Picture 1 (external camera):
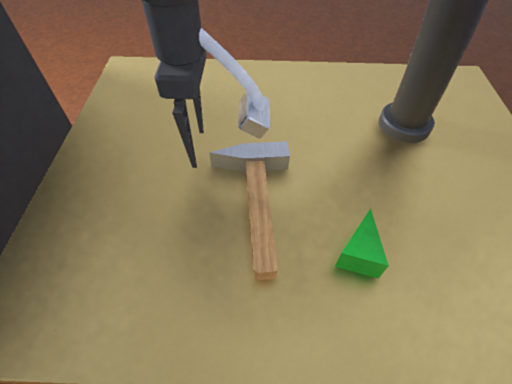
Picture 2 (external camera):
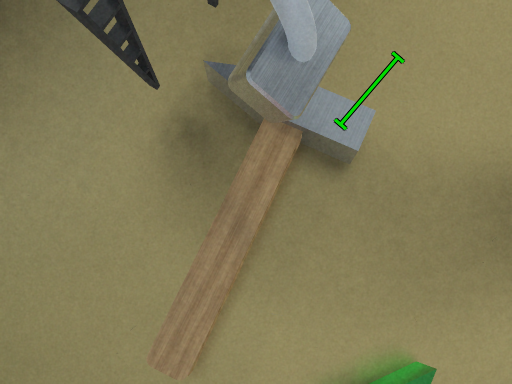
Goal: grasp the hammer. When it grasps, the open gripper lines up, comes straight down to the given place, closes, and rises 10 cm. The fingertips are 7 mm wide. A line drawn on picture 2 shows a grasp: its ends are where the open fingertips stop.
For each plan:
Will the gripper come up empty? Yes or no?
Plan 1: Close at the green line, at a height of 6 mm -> Yes
